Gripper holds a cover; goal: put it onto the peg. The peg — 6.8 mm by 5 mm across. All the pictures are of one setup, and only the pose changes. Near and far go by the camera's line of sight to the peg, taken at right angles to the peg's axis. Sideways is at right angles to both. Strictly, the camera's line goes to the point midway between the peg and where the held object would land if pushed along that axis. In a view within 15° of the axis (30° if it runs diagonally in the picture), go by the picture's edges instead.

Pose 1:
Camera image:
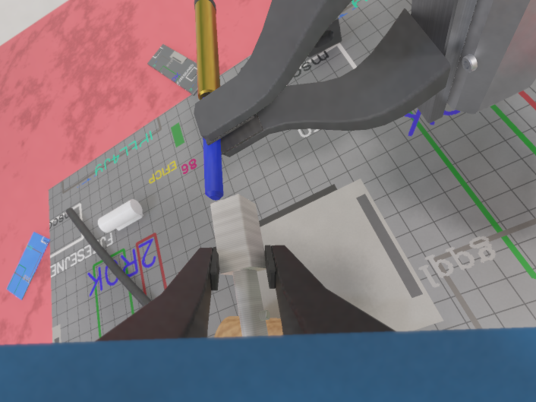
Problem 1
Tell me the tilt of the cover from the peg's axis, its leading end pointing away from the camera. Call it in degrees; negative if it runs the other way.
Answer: 1
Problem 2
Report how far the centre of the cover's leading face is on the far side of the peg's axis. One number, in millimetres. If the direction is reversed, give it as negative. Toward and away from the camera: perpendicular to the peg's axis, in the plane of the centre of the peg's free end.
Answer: -2.9
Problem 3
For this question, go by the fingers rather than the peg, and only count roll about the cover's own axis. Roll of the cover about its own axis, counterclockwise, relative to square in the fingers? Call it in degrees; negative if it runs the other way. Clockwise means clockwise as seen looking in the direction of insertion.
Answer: 27

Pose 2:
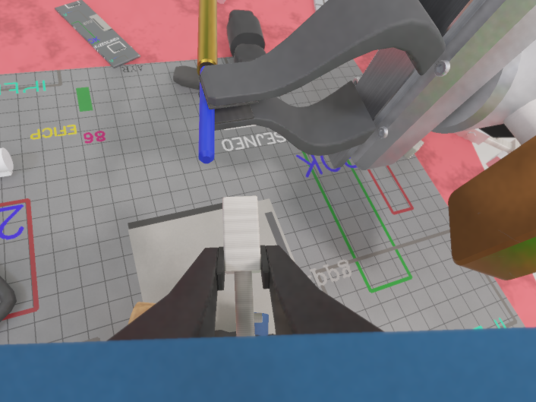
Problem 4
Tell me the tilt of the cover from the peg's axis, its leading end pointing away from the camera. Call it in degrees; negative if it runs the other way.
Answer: -8
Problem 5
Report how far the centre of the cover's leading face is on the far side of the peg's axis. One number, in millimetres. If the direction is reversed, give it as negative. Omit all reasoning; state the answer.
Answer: 1.1
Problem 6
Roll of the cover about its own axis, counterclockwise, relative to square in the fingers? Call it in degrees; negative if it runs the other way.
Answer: 0

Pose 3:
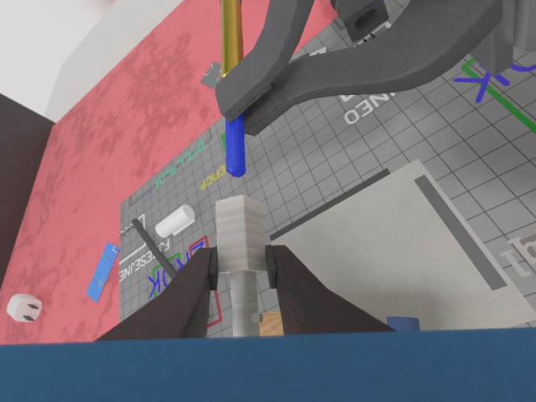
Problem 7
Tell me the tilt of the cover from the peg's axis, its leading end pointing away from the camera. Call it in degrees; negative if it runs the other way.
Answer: -7
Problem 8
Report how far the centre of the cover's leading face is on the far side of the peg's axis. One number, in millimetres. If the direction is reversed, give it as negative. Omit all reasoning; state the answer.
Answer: 1.1
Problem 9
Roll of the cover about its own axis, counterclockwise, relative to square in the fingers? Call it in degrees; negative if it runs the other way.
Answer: 31

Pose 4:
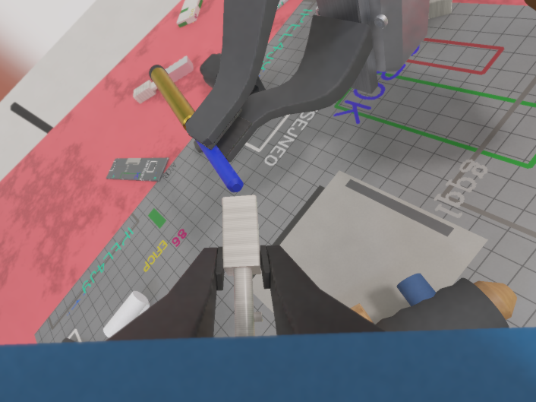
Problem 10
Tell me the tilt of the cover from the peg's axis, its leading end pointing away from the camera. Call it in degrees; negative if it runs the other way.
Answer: -7
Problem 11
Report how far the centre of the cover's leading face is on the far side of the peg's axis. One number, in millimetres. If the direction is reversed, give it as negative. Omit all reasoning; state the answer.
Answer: 0.2
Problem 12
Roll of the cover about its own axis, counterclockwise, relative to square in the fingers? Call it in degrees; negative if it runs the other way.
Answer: 4

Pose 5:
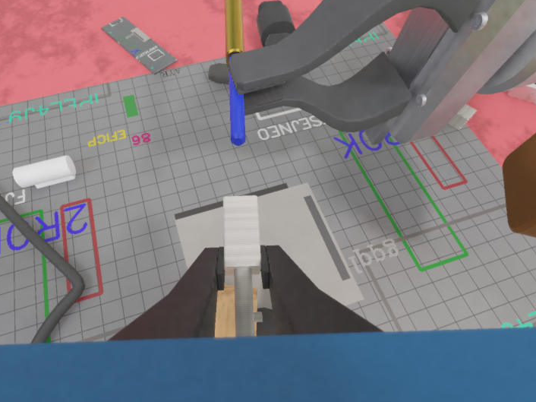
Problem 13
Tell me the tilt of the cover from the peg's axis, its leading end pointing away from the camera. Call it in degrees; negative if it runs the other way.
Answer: 0
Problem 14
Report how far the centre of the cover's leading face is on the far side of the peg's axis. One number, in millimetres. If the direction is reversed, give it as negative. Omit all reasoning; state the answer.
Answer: 0.0
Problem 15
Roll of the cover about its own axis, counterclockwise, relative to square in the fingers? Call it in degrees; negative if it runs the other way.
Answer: 0
